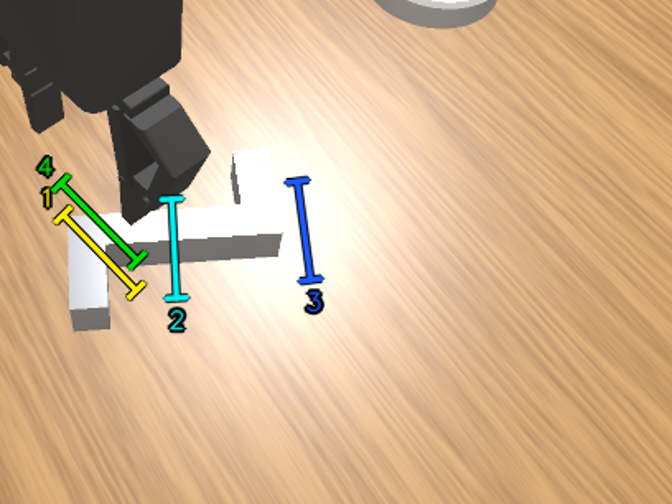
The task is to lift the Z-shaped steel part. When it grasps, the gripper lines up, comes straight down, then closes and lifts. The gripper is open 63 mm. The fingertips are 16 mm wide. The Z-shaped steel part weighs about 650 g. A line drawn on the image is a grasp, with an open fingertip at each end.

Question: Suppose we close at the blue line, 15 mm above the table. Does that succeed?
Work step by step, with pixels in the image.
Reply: Open fingertips: (297, 181) and (310, 279)
Way in: clear.
Between the pads: nothing. They close 5 mm to the side of it.
Answer: No
